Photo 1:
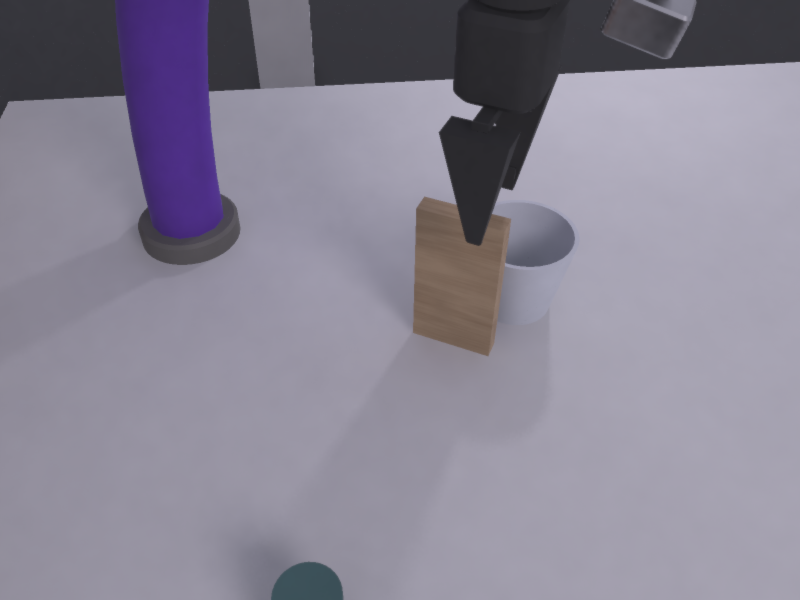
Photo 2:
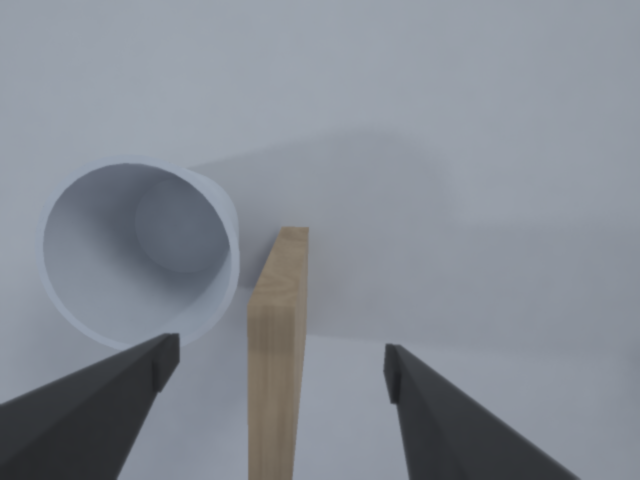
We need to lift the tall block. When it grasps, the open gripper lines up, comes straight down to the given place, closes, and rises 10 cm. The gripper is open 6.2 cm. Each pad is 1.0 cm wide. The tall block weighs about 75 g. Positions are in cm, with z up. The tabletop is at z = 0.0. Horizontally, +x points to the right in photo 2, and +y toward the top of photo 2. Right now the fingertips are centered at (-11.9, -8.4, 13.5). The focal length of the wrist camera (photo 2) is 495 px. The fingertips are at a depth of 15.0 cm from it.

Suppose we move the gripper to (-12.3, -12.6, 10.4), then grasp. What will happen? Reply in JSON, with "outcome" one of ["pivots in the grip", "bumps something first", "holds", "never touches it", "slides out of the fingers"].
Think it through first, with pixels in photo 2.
Open fingertips: (201, 412) and (362, 420)
Their height above the table: 10.4 cm
Way in: clear.
The fingers overlap it by 2.3 cm from their tips.
Width at the pads: 1.5 cm
Once gripped, the pads press on it head-on.
Weight: about 75 g
Center of mass: (285, 323), 2.2 cm horizontally from the middle of where it's gripped
The pads can hold that.
Answer: {"outcome": "holds"}
